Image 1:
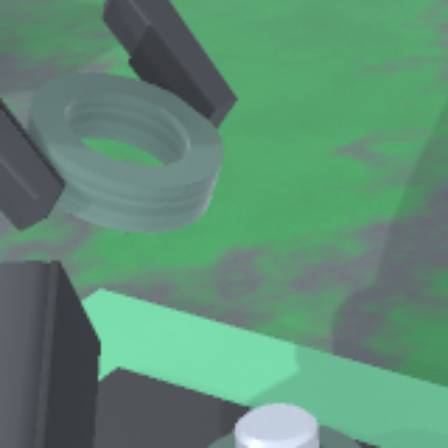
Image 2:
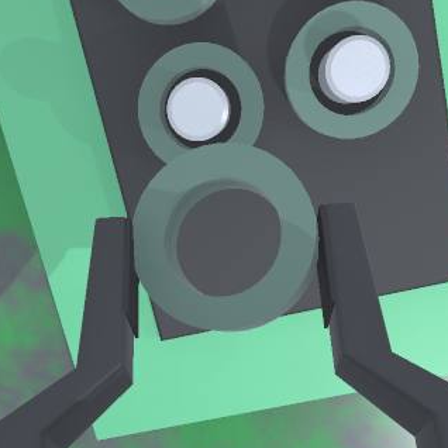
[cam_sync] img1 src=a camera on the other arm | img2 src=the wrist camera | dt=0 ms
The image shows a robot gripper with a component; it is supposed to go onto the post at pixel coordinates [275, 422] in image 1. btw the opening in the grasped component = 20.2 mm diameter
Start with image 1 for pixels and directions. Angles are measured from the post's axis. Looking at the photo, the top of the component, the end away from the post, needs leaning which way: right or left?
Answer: left
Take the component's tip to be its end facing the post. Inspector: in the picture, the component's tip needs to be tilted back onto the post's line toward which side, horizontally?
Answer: Right
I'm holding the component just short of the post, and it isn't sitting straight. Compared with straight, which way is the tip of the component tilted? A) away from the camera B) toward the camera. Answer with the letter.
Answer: A
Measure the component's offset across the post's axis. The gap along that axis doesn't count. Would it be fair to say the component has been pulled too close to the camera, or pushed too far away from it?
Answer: pushed
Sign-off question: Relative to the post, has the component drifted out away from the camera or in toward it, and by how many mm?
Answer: Out away from the camera, 13.1 mm
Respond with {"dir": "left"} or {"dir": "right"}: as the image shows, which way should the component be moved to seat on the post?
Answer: {"dir": "right"}
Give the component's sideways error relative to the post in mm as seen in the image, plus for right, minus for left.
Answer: -21.5 mm
